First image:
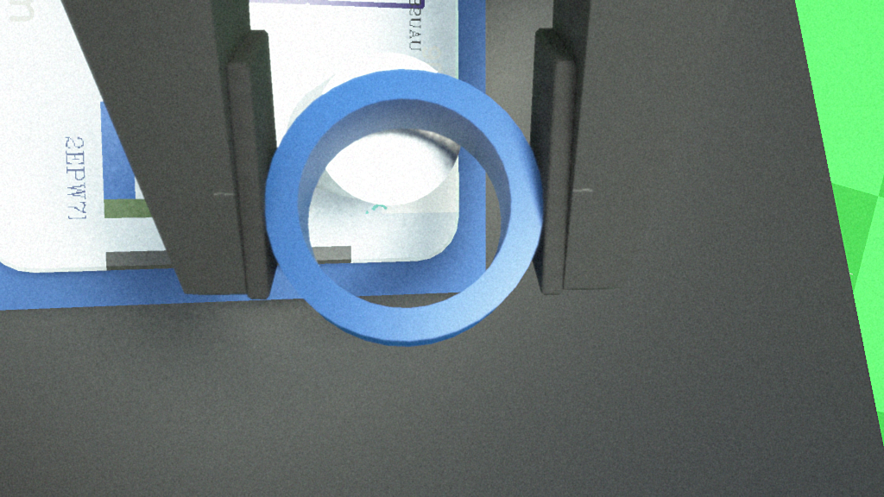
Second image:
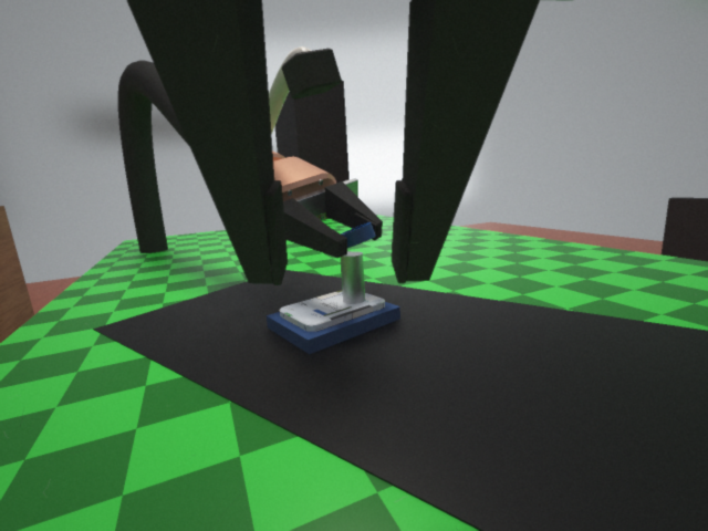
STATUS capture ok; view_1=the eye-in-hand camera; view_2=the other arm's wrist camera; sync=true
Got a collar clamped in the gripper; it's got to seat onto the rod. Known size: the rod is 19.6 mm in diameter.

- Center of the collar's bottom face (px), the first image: x=405, y=221
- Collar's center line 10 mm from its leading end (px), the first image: x=404, y=204
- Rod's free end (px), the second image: x=351, y=253
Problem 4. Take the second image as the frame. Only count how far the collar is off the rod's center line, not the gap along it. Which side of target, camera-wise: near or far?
Near.
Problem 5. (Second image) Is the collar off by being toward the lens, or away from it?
Toward the lens, 9 mm.
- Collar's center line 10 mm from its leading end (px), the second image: x=354, y=231
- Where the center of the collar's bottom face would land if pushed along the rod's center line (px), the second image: x=359, y=255
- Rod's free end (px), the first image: x=390, y=129
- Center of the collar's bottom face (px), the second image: x=358, y=242
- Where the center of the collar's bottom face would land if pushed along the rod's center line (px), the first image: x=387, y=216
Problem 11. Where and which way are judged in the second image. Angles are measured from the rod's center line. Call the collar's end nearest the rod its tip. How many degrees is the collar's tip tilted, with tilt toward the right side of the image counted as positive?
18°
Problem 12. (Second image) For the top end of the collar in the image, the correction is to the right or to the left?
right
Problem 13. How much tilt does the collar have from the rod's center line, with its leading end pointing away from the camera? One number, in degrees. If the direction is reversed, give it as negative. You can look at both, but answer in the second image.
-4
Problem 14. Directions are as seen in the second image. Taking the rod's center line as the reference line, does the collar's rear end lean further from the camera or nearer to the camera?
Further
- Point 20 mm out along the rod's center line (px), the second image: x=349, y=230
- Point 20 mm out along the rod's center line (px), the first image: x=425, y=122
